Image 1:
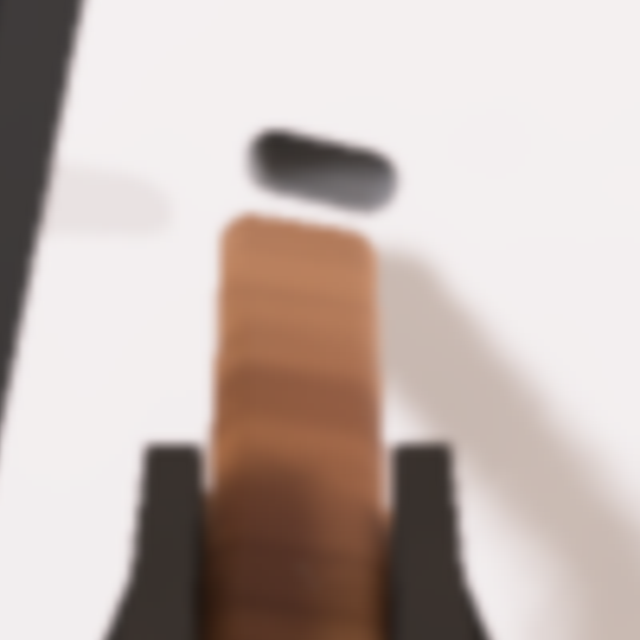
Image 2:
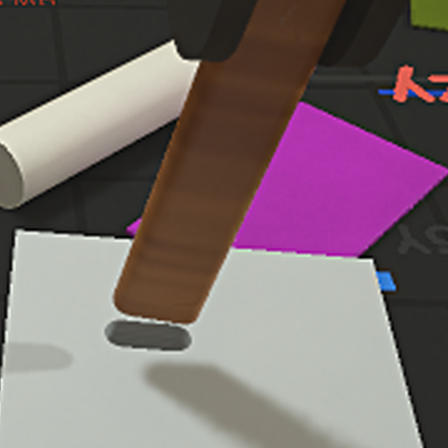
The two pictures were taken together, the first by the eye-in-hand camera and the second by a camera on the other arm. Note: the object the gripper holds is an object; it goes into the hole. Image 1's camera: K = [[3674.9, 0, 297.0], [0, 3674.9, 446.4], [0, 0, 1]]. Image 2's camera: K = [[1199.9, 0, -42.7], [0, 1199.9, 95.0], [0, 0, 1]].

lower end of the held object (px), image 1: (297, 247)
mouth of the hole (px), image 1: (321, 171)
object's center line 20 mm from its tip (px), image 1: (297, 411)
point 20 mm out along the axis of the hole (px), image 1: (284, 250)
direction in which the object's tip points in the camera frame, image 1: [0.00, -0.45, 0.89]
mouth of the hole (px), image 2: (147, 335)
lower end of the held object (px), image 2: (155, 307)
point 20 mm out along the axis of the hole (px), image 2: (169, 183)
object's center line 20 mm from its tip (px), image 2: (211, 173)
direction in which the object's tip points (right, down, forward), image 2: [-0.13, 0.71, 0.70]
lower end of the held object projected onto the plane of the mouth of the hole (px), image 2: (147, 355)
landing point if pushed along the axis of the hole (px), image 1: (309, 221)
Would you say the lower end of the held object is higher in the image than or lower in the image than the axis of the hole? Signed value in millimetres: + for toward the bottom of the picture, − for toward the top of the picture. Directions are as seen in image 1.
2.8
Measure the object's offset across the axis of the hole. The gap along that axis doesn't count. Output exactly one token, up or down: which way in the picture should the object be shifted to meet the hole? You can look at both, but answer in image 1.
up
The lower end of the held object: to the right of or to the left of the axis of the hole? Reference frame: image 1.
left
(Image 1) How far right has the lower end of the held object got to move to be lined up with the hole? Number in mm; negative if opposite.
0.7
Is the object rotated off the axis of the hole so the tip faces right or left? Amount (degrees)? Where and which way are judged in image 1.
6° left
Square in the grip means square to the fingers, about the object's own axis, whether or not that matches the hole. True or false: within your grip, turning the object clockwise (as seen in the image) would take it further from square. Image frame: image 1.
True
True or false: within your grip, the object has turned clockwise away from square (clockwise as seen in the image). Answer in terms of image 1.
True
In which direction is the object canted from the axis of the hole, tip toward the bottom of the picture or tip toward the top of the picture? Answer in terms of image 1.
up
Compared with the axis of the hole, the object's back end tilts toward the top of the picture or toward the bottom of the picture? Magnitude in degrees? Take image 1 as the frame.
11° down
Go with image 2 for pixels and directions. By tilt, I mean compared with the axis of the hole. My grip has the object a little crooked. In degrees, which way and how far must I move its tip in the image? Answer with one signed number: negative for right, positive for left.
-9°
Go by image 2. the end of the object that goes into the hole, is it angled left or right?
left
